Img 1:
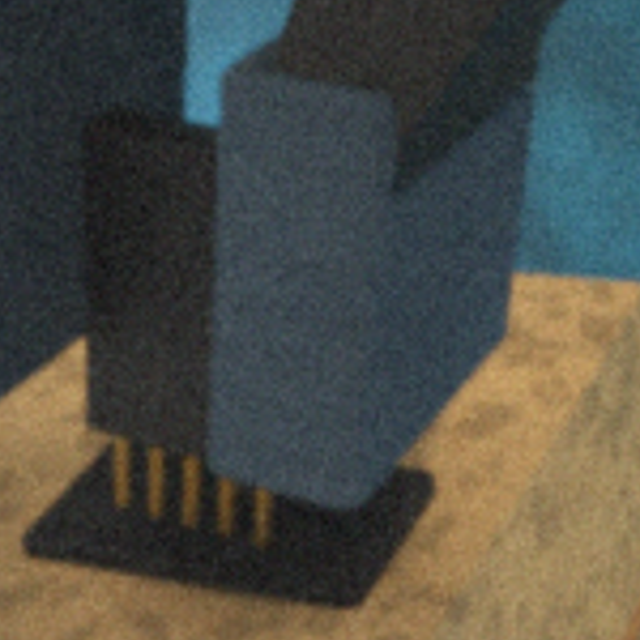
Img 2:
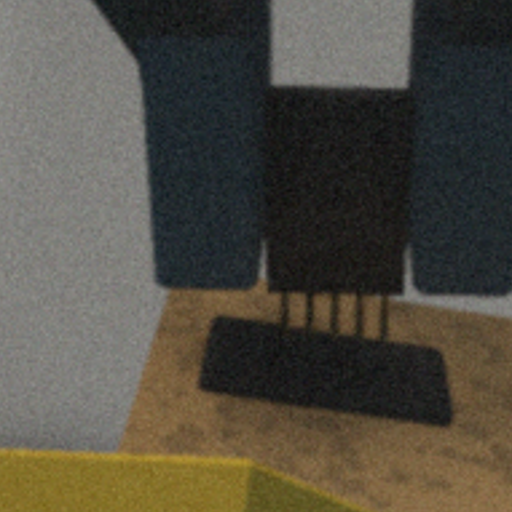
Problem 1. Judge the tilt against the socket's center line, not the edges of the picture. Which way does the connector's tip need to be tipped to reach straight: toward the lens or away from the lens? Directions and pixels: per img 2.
Toward the lens, by 6°.

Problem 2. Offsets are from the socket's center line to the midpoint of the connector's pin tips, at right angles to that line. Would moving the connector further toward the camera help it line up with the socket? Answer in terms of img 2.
Yes

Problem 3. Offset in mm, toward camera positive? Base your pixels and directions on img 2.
-4.0 mm

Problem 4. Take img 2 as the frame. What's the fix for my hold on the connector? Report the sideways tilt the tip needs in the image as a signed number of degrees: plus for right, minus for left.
-8°

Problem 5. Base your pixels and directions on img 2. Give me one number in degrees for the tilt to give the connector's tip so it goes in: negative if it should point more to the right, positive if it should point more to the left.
+8°
